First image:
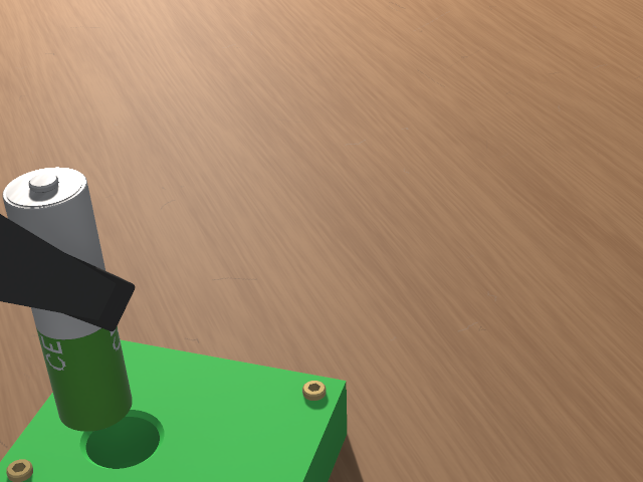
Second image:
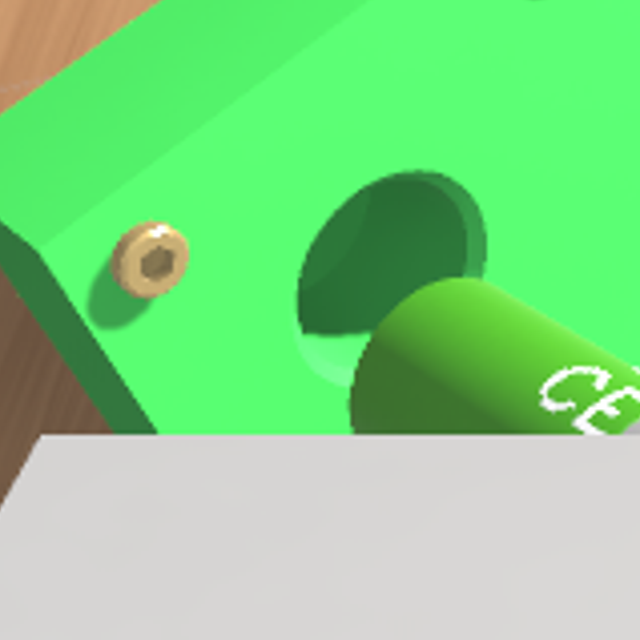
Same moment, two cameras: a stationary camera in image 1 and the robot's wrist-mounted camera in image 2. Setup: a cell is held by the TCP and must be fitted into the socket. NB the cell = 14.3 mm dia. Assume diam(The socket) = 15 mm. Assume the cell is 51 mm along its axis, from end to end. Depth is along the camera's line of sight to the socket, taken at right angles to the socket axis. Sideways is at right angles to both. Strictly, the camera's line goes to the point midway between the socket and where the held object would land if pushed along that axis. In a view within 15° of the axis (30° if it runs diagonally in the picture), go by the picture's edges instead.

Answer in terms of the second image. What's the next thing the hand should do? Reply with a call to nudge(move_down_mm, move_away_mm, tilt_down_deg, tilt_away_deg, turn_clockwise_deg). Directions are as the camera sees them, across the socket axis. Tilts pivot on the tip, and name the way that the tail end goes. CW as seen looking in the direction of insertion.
nudge(-3.7, 3.2, 1, 2, 0)
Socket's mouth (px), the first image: (122, 438)
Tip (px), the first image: (96, 407)
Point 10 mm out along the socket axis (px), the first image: (115, 401)
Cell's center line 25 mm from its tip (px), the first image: (72, 304)
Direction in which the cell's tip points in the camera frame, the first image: [0.06, 0.84, 0.54]
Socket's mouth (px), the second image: (392, 280)
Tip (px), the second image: (435, 374)
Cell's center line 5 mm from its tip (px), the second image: (479, 402)
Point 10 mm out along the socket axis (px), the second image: (475, 334)
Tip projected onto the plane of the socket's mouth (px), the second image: (335, 304)
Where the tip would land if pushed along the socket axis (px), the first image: (104, 452)
